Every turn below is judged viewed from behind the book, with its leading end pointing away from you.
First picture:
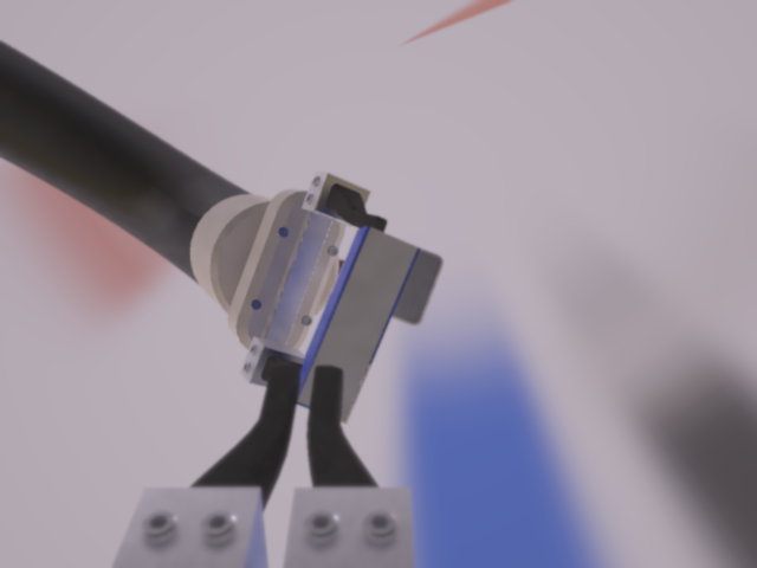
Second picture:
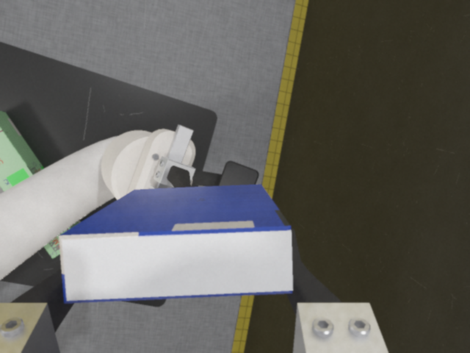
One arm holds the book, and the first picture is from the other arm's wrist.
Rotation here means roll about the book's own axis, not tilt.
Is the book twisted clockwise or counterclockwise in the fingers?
counterclockwise
